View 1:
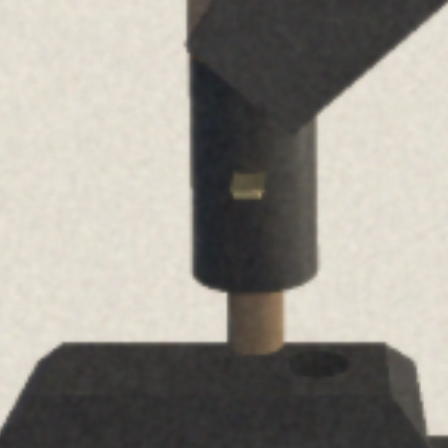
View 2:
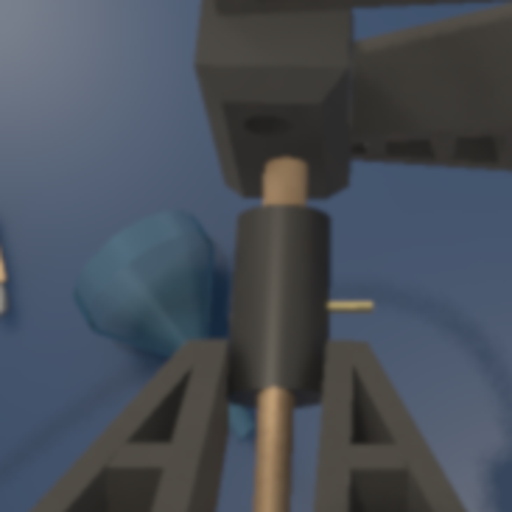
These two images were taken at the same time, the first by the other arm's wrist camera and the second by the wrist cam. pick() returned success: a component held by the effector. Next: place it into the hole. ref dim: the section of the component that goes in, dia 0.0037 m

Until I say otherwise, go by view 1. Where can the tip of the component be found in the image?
[256, 343]
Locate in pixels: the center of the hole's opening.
[318, 364]
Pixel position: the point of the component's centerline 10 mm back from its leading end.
[254, 193]
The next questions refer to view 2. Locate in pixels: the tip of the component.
[286, 166]
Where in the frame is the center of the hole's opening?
[267, 125]
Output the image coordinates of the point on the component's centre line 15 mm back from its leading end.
[279, 342]
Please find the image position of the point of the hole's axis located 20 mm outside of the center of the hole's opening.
[249, 368]
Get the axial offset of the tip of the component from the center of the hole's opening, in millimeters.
2
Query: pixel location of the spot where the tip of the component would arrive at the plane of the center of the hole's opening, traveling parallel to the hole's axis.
[287, 144]
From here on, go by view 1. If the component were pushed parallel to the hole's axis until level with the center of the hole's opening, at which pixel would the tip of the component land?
[256, 374]
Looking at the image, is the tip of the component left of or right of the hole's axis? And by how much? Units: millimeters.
4 mm left
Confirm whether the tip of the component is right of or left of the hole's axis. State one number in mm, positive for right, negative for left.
-4
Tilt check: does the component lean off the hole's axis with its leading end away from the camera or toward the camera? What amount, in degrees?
1° away
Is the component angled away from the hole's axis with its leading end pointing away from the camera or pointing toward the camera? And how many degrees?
1° away
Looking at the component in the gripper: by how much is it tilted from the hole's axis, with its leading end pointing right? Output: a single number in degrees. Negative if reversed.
1
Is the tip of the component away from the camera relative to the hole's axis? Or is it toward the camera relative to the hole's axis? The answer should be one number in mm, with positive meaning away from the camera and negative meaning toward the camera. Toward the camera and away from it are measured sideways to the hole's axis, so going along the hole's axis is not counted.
-1
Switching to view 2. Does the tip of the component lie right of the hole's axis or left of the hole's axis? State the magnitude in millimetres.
2 mm right
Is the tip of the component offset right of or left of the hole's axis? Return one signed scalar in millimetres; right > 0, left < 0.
2
